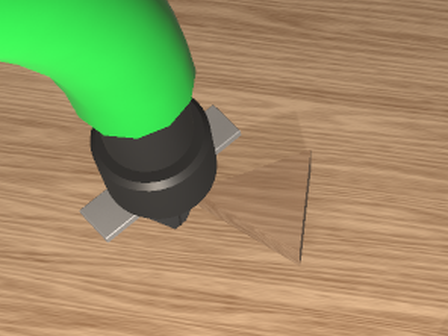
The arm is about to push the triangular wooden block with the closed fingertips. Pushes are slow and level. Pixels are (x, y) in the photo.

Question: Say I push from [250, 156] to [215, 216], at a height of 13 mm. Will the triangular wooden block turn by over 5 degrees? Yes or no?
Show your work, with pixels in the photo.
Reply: In the photo, it goes mostly down.
The center of mass is at [269, 204].
The push's line passes left of the center of mass.
Pushing down, left of the center of mass, turns it counterclockwise.
Answer: Yes
